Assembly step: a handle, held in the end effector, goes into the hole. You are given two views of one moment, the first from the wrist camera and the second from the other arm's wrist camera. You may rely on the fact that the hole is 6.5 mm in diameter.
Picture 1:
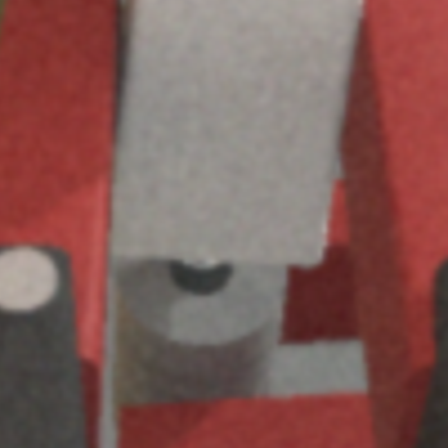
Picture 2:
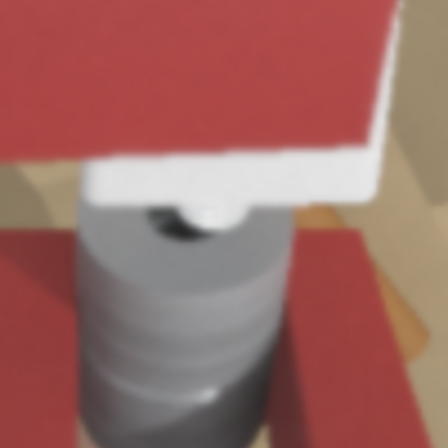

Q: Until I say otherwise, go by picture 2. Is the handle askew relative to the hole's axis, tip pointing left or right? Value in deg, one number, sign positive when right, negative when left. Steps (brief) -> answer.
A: Tip at (212, 202)
10 mm back along its center line: (219, 112)
If it were straight, that would be at (221, 108)
The difference has a component of 1.5 px left
At about 13.48 px/mm, that's 1.5 / 13.48 = 0.1 mm
Its tail end leans asin(0.1 / 10) = 1° that way, so its tip points right
=> +1
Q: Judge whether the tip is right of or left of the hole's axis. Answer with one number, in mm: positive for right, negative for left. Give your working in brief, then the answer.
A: Tip at (212, 202), hole at (185, 212)
Gap along the axis ≈ 1.1 mm
Pushed straight in, it lands at (211, 212)
Its miss has a component of 26.8 px right
Scale that way ≈ 12.51 px/mm
Offset = 26.8 / 12.51 = 2.1 mm
=> +2.1
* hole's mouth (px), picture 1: (200, 268)
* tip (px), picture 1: (200, 244)
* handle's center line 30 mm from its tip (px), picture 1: (230, 37)
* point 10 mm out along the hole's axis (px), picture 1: (205, 204)
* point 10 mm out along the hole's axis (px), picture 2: (191, 119)
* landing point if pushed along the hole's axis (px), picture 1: (200, 251)
